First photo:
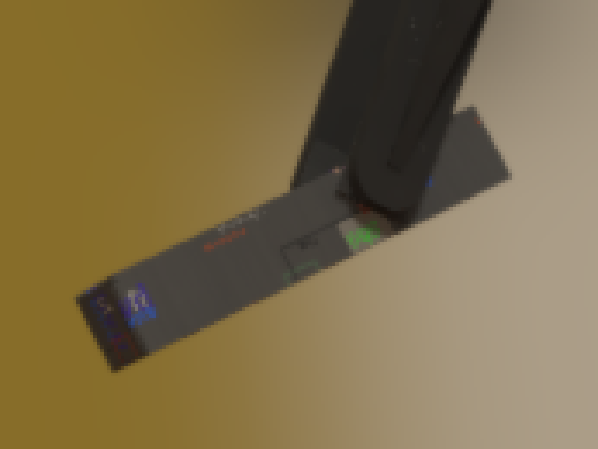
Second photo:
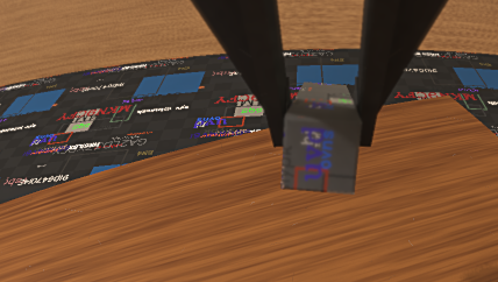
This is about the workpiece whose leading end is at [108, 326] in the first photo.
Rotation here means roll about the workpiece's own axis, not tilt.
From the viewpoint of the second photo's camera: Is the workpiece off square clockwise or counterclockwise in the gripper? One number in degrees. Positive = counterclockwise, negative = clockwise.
-5
